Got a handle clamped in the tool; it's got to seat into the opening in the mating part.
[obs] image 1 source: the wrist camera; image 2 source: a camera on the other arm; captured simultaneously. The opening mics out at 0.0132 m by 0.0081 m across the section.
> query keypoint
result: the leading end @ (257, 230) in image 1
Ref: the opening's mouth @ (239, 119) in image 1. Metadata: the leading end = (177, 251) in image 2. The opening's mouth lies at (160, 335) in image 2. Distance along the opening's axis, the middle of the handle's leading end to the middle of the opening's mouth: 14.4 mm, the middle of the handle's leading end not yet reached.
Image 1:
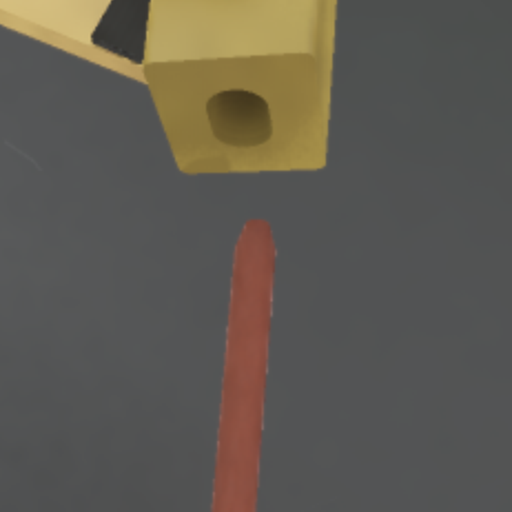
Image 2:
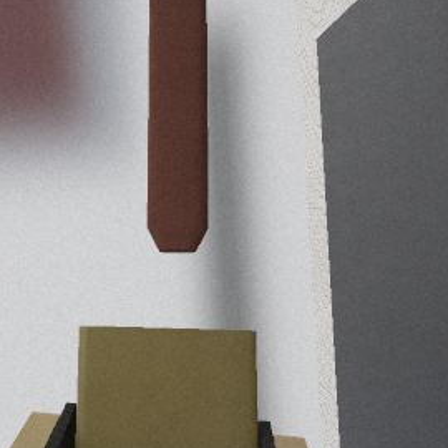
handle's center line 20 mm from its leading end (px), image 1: (245, 376)
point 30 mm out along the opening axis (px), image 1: (220, 334)
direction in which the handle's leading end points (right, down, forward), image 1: [0.11, -0.97, 0.22]
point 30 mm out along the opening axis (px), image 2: (161, 155)
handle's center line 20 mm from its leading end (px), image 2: (177, 138)
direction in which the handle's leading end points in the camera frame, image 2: [-0.03, 0.98, -0.21]
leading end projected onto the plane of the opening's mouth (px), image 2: (177, 337)
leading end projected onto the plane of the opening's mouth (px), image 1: (265, 131)

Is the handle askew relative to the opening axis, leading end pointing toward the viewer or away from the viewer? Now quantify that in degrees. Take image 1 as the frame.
0 degrees

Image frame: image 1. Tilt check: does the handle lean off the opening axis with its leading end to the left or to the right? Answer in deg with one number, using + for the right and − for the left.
0

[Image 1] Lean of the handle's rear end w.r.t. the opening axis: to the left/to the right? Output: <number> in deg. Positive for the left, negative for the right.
0

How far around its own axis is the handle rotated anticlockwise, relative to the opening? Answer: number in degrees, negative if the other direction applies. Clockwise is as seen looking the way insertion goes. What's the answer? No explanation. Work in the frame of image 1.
-7

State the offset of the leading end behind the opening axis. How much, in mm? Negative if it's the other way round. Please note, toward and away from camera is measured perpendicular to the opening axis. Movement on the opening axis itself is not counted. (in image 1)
2.4

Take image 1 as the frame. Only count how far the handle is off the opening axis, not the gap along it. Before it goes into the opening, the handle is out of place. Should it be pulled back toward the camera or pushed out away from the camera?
Pulled back
